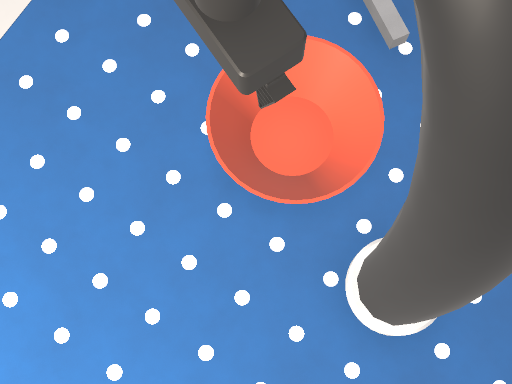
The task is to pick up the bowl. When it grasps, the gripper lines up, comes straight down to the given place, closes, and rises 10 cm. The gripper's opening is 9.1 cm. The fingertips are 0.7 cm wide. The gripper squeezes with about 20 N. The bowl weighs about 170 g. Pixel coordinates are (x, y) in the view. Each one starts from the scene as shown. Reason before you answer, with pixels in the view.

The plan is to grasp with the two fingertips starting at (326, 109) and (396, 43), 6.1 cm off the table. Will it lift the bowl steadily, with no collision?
Way in: clear.
Between the pads: nothing. They close 0.2 cm short of it.
Answer: No

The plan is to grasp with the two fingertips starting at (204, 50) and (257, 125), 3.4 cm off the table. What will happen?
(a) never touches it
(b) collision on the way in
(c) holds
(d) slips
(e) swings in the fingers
Way in: clear.
The fingers overlap it by 2.5 cm from their tips.
Width at the pads: 2.4 cm
Once gripped, the pads press on it about 30° from head-on.
Weight: about 170 g
Center of mass: (293, 128), 6.9 cm horizontally from the middle of where it's gripped
That's more twist than the pads can resist.
Answer: e
